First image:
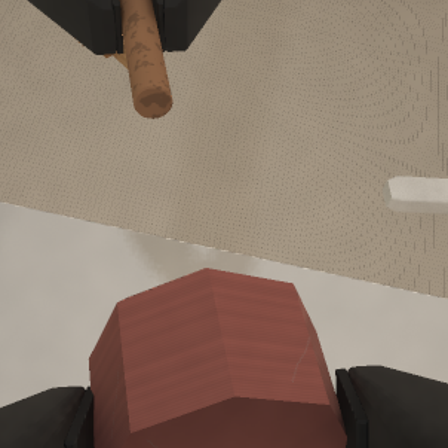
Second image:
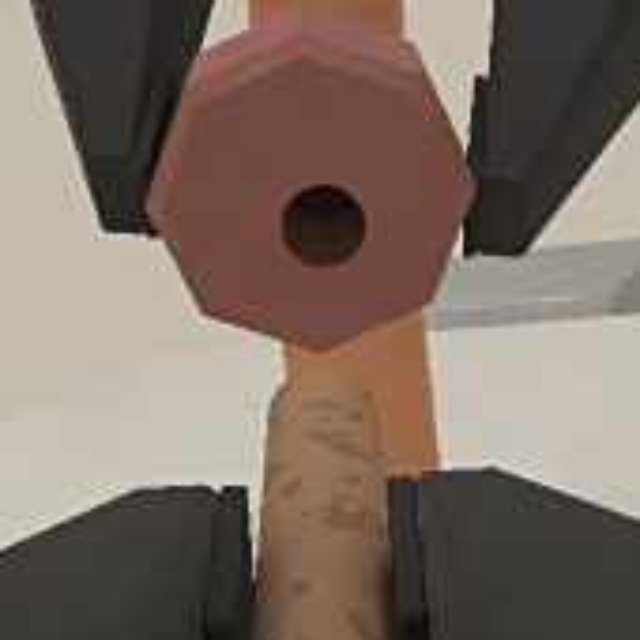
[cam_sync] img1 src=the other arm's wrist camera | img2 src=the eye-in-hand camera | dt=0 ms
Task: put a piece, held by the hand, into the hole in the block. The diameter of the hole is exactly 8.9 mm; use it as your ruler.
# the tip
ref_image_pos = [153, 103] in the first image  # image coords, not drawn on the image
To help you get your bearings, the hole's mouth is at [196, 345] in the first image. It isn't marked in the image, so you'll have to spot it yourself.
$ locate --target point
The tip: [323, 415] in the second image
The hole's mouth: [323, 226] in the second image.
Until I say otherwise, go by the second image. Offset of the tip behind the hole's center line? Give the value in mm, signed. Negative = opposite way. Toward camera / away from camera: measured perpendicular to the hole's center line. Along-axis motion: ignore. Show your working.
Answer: The second image: tip at [323, 415], hole at [323, 226]
The first image: tip at [153, 103], hole at [196, 345]
Let g be the gap along the axis, d the offset away from the second image's camera, and s the offset to the right in the second image
s ≈ 0.0 mm
In the second image it looks 13.6 mm out along the axis: 0.26 g + 0.96 d = 13.6
In the first image it looks 49.6 mm out along the axis: 0.82 g - 0.57 d + 0.03 s = 49.6
Solving: g = 59.2 mm, d = -1.9 mm
=> -1.9
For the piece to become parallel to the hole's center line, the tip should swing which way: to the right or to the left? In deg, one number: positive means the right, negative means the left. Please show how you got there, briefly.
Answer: Tip at [323, 415]
30 mm back along its center line: [323, 608]
If it were straight, that would be at [323, 608]
The difference has a component of 0.0 px to the left
At about 17.71 px/mm, that's 0.0 / 17.71 = 0.0 mm
Its back end leans asin(0.0 / 30) = 0° that way
=> 0
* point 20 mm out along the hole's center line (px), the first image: [179, 251]
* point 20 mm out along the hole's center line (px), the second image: [323, 283]
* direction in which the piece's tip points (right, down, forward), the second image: [-0.04, -0.30, 0.95]
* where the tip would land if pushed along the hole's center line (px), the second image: [323, 207]
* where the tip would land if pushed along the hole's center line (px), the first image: [195, 338]
